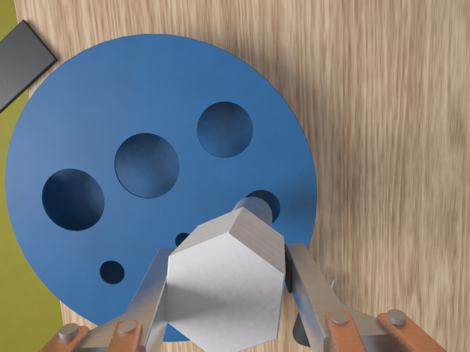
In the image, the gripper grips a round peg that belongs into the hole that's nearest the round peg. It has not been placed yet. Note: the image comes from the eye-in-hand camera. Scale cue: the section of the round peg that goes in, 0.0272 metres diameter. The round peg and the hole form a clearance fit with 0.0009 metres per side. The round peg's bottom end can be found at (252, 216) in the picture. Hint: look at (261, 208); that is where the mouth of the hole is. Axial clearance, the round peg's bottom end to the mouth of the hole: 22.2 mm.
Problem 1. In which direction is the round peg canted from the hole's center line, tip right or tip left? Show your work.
Tip at (252, 216)
50 mm back along its center line: (245, 236)
If it were straight, that would be at (252, 242)
The difference has a component of 7.0 px left
At about 1.85 px/mm, that's 7.0 / 1.85 = 3.8 mm
Its tail end leans asin(3.8 / 50) = 4° that way, so its tip points right
Answer: right
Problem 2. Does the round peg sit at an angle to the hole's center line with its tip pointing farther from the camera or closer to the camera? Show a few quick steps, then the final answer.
Tip at (252, 216)
50 mm back along its center line: (245, 236)
If it were straight, that would be at (252, 242)
The difference has a component of 6.2 px closer to the camera
At about 1.76 px/mm, that's 6.2 / 1.76 = 3.5 mm
Its tail end leans asin(3.5 / 50) = 4° that way, so its tip points farther from the camera
Answer: farther
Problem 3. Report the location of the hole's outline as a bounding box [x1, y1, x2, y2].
[241, 189, 280, 227]
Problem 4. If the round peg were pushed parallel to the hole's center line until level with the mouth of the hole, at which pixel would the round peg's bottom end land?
(252, 207)
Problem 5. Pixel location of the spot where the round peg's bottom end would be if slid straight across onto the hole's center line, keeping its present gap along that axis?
(261, 217)
